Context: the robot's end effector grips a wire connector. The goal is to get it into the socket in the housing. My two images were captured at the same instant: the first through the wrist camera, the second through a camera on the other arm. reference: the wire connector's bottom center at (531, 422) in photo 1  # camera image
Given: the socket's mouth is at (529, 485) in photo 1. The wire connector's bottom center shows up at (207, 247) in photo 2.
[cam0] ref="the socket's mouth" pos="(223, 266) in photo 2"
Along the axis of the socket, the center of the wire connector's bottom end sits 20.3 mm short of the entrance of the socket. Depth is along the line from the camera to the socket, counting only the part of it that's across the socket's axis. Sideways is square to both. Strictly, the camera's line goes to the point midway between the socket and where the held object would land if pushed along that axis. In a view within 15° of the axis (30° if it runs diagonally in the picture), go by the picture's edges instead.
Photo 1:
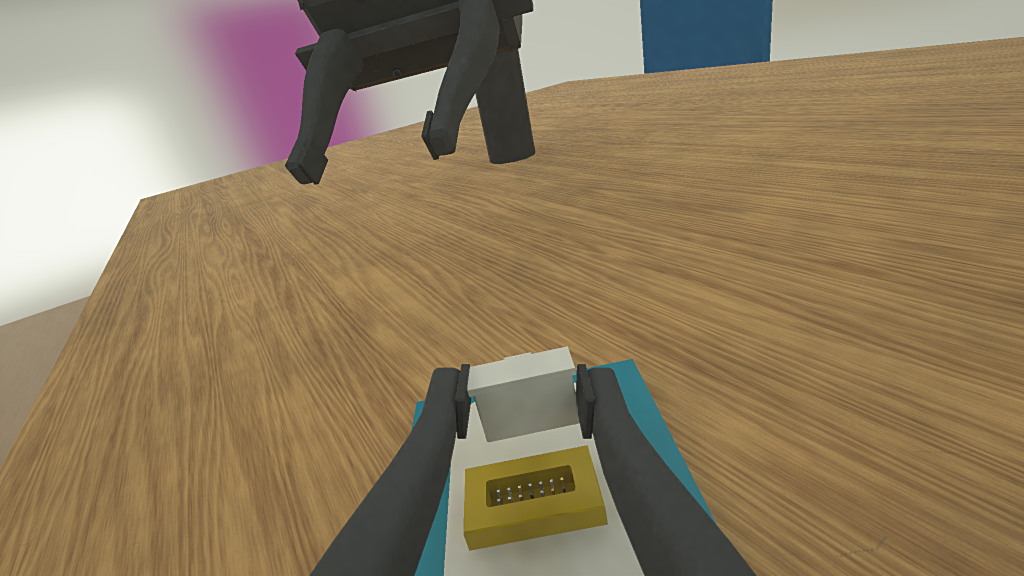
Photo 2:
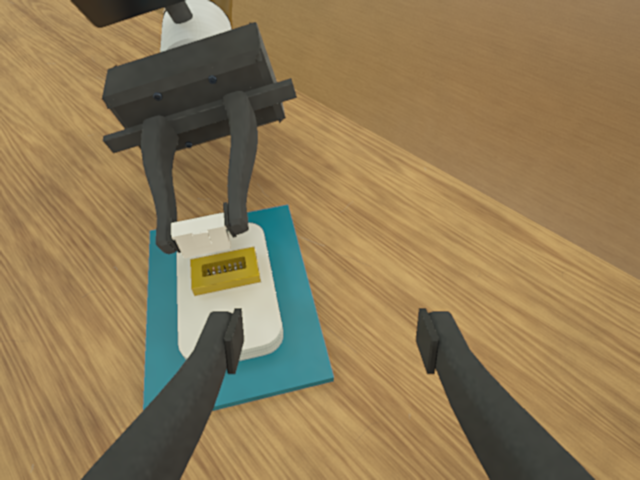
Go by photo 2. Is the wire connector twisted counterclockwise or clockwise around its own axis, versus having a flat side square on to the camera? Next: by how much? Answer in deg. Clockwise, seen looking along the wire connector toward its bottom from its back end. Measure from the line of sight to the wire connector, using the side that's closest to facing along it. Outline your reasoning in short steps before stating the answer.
Across its bottom, its midline runs from (183, 252) to (230, 242)
Square to the camera, that would run from (184, 255) to (229, 239)
So it's rolled about 11° clockwise
So: 11° clockwise
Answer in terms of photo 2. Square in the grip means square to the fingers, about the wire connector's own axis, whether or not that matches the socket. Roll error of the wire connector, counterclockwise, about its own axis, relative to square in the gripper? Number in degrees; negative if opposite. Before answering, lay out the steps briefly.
Across its bottom, its midline runs from (183, 252) to (230, 242)
Square in the fingers, that would run from (183, 251) to (230, 244)
So it's rolled about 5° counterclockwise
So: 5
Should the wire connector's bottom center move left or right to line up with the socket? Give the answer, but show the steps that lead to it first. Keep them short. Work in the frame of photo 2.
Bottom at (207, 247), socket at (223, 266)
Gap along the axis ≈ 20.3 mm
Pushed straight in, it lands at (216, 270)
Its miss has a component of 8.8 px left
Scale that way ≈ 1.87 px/mm
Offset = 8.8 / 1.87 = 4.7 mm
So: right
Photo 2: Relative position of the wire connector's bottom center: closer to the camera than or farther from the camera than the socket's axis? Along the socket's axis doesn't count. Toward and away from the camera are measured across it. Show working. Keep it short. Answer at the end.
Photo 2: bottom at (207, 247), socket at (223, 266)
Photo 1: bottom at (531, 422), socket at (529, 485)
Let g be the gap along the axis, d the offset away from photo 2's camera, and s the offset to the right in photo 2
s ≈ -4.7 mm
In photo 2 it looks 11.9 mm out along the axis: 0.63 g + 0.78 d + 0.01 s = 11.9
In photo 1 it looks 14.4 mm out along the axis: 0.65 g - 0.75 d - 0.06 s = 14.4
Solving: g = 20.4 mm, d = -1.2 mm
So: closer
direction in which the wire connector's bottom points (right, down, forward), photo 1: [0.19, 0.87, 0.45]
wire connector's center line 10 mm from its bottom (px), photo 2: (202, 234)
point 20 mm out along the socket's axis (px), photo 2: (215, 243)
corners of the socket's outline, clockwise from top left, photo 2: (201, 264), (244, 256), (246, 268), (202, 277)
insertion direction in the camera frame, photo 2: [0.03, 0.64, 0.76]
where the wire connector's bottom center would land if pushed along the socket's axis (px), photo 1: (544, 476)
